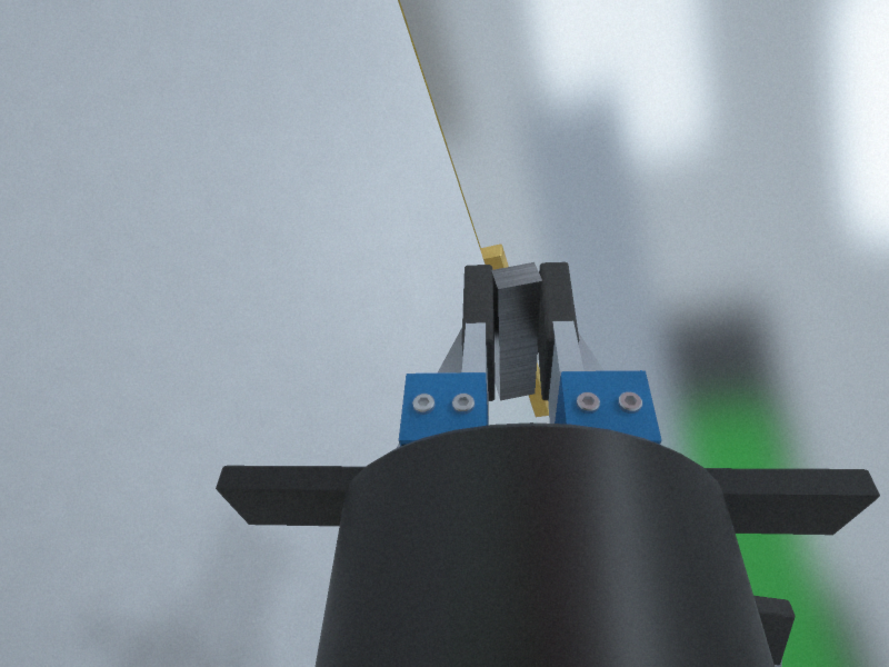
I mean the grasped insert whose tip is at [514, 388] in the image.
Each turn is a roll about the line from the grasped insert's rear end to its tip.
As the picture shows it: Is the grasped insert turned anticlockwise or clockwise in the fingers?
anticlockwise

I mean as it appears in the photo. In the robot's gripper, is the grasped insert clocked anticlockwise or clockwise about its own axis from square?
anticlockwise

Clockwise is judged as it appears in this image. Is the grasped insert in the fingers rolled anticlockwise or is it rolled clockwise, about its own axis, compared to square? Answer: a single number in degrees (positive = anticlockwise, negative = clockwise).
13

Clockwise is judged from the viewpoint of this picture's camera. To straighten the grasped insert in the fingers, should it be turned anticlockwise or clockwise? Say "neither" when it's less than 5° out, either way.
clockwise
